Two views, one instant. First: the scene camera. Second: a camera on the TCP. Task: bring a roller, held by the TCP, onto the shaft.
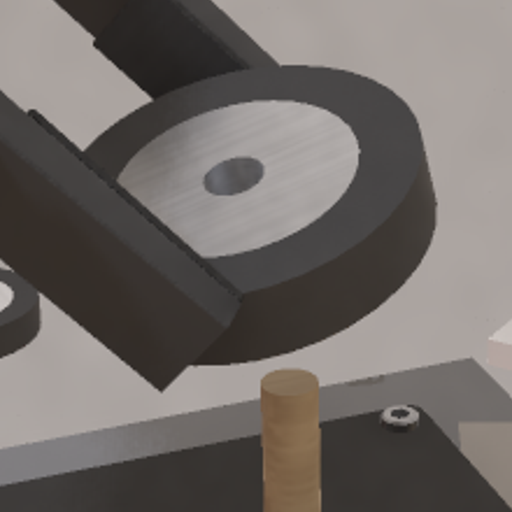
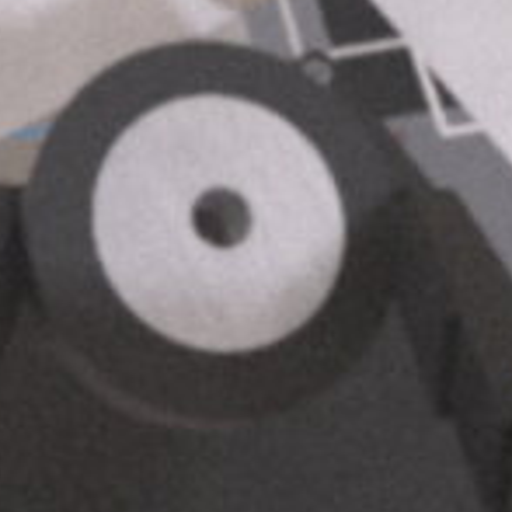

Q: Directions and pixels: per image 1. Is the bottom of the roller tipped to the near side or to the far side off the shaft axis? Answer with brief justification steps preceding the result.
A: If it were straight, the roller would be seen about 66° from end-on
It's seen about 54° from end-on
Its back end leans 66 - 54 = 12° to the near side, so its bottom points to the far side
Answer: far side

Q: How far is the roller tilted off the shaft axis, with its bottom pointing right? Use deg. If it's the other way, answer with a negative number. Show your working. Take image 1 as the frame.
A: Bottom at (254, 245)
10 mm back along its center line: (236, 184)
If it were straight, that would be at (251, 174)
The difference has a component of 15.7 px left
At about 7.8 px/mm, that's 15.7 / 7.8 = 2.0 mm
Its back end leans asin(2.0 / 10) = 12° that way, so its bottom points right
Answer: 12

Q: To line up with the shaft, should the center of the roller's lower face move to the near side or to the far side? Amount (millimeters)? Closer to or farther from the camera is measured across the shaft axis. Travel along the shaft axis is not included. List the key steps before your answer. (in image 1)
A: Image 1: bottom at (254, 245), shaft at (289, 382)
Image 2: bottom at (199, 239), shaft at (199, 264)
Let g be the gap along the axis, d the offset away from image 1's camera, and s the offset to the right in image 1
s ≈ -4.1 mm
In image 1 it looks 18.1 mm out along the axis: 0.88 g + 0.47 d = 18.1
In image 2 it looks -0.1 mm across the axis (right is positive): -0.98 d - 0.22 s = -0.1
Solving: g = 20.0 mm, d = 1.0 mm
Answer: near side, 1.0 mm
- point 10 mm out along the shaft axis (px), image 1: (287, 315)
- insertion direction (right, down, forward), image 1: [0.05, 0.87, 0.48]
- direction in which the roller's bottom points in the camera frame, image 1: [0.25, 0.72, 0.64]
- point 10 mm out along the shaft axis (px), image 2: (199, 238)
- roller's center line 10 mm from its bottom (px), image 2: (219, 220)
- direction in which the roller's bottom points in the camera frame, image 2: [-0.27, 0.40, 0.88]
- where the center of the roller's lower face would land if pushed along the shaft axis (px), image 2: (199, 291)
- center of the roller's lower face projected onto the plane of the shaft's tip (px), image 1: (258, 379)

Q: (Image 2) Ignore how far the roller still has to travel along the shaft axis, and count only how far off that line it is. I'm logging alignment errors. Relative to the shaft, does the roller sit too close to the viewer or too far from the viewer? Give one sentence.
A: It sits too close to the viewer.
